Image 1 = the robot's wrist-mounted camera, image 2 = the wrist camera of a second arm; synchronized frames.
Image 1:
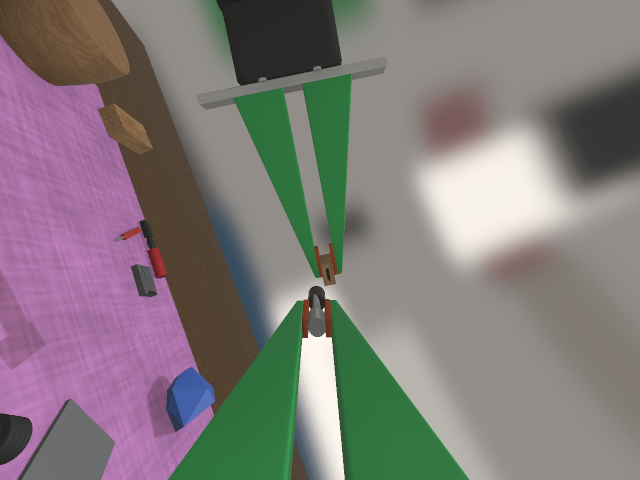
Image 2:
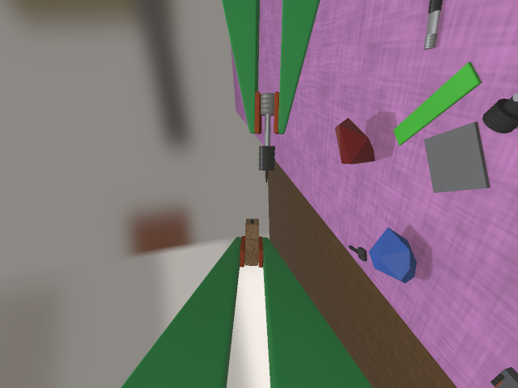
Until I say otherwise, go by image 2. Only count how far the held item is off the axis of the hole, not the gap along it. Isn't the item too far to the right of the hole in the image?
Yes
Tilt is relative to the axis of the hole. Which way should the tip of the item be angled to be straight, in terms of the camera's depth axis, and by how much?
Toward the camera, 2°
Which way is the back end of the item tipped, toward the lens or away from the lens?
Toward the lens
